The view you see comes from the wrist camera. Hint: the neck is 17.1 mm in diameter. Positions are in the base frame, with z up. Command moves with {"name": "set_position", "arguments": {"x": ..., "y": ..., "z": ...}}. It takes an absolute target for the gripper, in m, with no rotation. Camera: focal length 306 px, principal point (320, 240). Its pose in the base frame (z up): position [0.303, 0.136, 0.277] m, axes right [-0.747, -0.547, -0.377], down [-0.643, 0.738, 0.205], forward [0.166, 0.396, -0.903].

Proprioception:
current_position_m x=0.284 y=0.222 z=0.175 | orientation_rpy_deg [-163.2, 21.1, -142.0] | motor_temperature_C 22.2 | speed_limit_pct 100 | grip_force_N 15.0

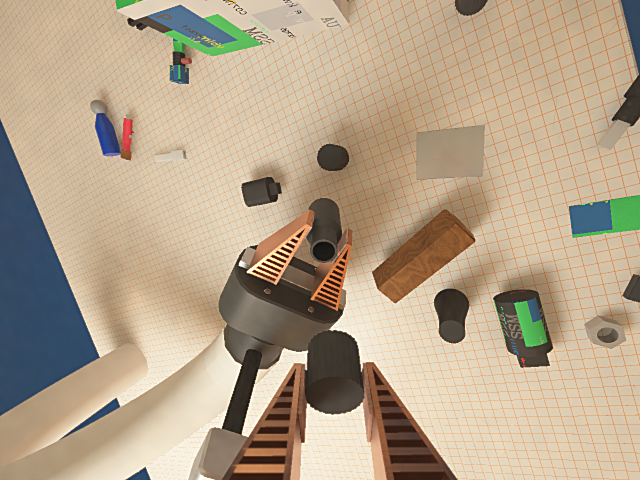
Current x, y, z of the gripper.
x=0.284 y=0.222 z=0.175
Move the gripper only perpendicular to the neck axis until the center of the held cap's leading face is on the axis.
{"name": "set_position", "arguments": {"x": 0.293, "y": 0.214, "z": 0.179}}
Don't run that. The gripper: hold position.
{"name": "set_position", "arguments": {"x": 0.284, "y": 0.222, "z": 0.175}}
